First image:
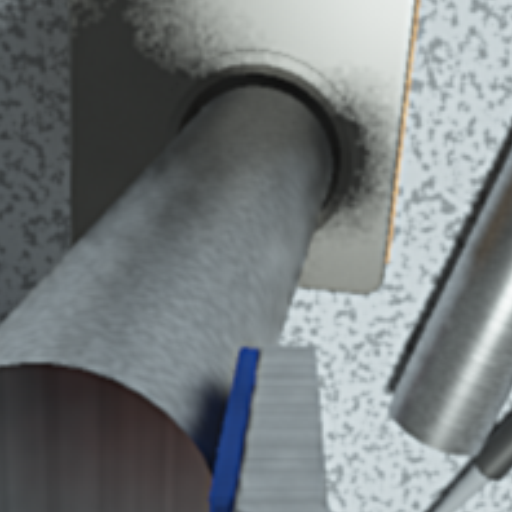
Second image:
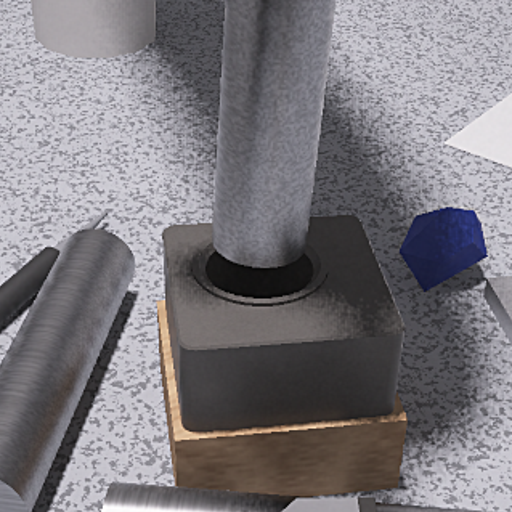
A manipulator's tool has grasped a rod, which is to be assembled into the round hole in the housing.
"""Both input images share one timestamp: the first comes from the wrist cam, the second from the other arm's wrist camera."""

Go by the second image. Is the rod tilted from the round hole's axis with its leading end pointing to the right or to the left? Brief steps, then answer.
Leading end at (259, 241)
50 mm back along its center line: (273, 77)
If it were straight, that would be at (263, 77)
The difference has a component of 11.0 px to the right
At about 3.86 px/mm, that's 11.0 / 3.86 = 2.8 mm
Its back end leans asin(2.8 / 50) = 3° that way, so its leading end points to the left
Final answer: Left
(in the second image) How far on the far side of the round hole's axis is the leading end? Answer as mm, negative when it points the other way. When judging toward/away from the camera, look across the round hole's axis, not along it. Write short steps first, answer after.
The second image: leading end at (259, 241), round hole at (259, 262)
The first image: leading end at (259, 161), round hole at (258, 159)
Let g be the gap along the axis, d the offset away from the second image's camera, and s the offset to the right in the second image
s ≈ -0.4 mm
In the second image it looks 6.1 mm out along the axis: 0.83 g + 0.56 d = 6.1
In the first image it looks 0.3 mm out along the axis: 0.24 g + 0.97 d + 0.08 s = 0.3
Solving: g = 8.5 mm, d = -1.8 mm
Final answer: -1.8
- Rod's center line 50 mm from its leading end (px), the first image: (212, 242)
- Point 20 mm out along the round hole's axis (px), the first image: (249, 186)
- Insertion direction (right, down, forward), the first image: [-0.07, -0.45, 0.89]
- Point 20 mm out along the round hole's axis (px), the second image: (261, 203)
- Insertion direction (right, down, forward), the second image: [-0.04, 0.76, 0.65]
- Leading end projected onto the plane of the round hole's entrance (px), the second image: (258, 266)
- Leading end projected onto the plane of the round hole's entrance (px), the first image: (262, 151)
